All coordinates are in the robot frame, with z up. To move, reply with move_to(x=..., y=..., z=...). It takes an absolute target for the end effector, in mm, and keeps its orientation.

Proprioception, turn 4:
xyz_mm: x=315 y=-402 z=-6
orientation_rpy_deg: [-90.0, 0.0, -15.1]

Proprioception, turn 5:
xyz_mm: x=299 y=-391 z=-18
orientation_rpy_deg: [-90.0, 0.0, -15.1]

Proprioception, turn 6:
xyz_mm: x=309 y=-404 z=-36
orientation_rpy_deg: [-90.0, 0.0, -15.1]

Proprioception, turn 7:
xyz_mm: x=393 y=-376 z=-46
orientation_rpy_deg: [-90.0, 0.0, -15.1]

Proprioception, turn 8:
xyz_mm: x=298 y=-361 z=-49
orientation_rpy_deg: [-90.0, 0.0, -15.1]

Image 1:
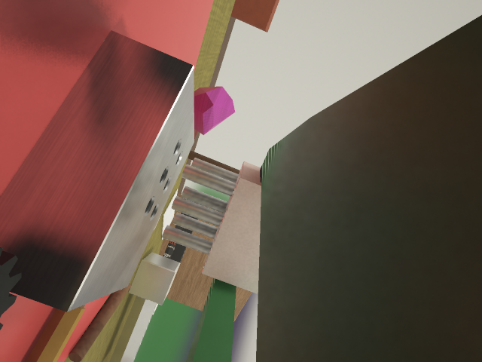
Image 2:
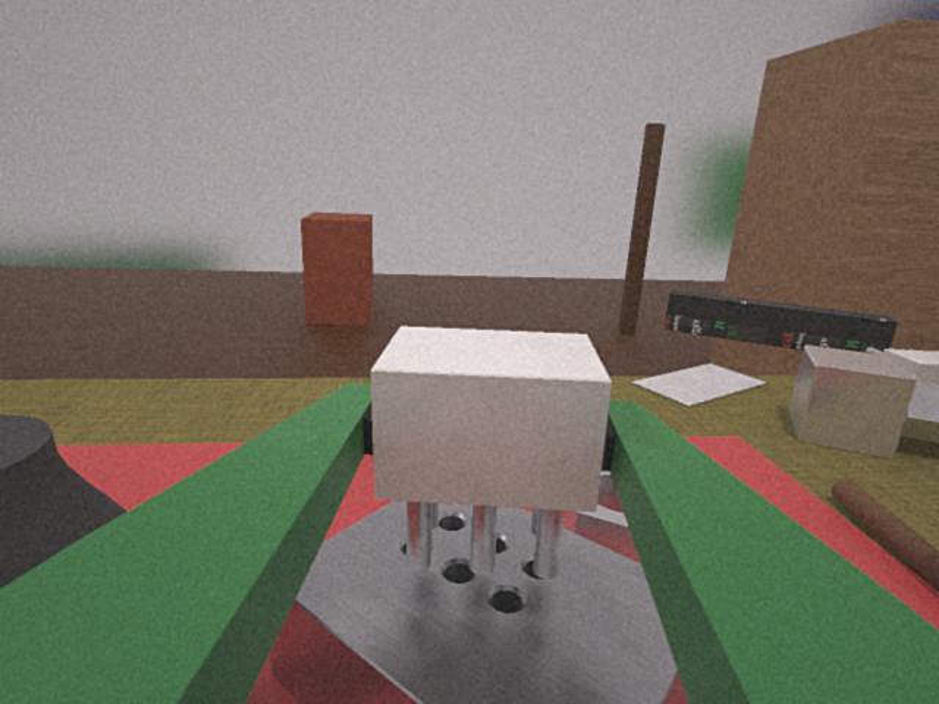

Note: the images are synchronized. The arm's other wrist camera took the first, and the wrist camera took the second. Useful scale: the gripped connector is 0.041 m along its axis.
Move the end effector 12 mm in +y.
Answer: move_to(x=298, y=-349, z=-49)
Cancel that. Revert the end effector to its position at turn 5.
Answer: move_to(x=299, y=-391, z=-18)
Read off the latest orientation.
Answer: [-90.0, 0.0, -15.1]
